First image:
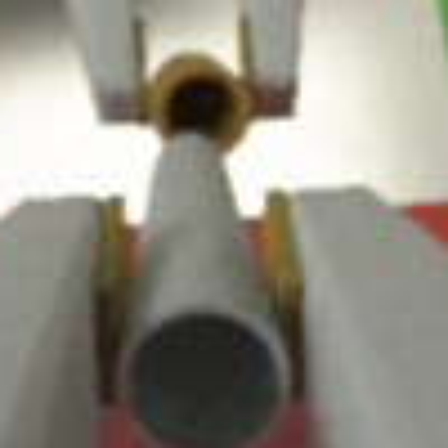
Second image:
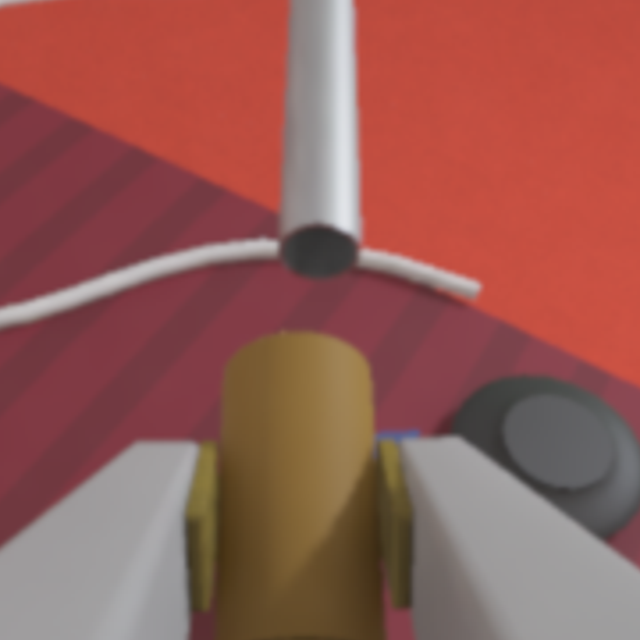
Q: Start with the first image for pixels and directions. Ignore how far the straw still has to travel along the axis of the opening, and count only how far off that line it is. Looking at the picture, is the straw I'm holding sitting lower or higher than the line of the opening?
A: lower

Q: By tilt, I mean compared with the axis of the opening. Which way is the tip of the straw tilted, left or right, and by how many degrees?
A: Right, 2 degrees

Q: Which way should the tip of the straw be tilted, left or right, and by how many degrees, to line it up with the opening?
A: Left, 2 degrees

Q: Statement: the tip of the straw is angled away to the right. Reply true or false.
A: true

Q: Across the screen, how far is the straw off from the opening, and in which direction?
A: 2.7 mm to the left

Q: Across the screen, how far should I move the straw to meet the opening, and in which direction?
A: 2.7 mm to the right

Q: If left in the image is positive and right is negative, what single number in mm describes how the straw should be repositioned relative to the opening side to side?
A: -2.7 mm
